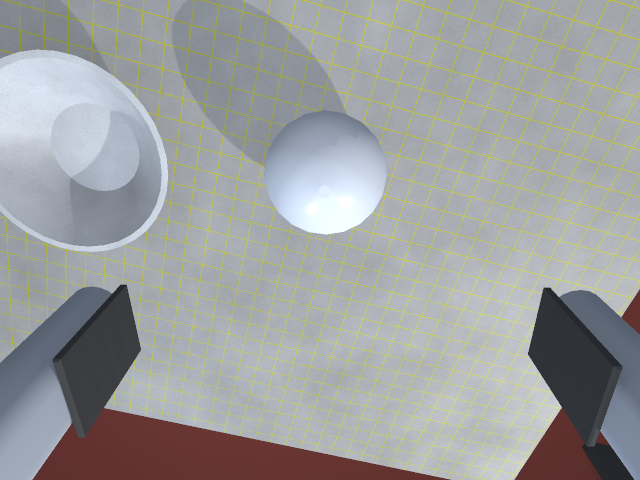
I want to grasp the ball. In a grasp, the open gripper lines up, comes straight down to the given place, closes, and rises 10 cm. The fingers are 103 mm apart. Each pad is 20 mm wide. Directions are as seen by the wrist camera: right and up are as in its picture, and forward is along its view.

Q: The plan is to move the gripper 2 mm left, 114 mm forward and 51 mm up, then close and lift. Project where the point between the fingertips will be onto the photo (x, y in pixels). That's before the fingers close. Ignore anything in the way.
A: (322, 181)

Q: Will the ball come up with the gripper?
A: Yes.

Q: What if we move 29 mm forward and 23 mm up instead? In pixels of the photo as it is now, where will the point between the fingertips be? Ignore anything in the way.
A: (329, 231)

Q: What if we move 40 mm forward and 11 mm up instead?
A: (328, 267)
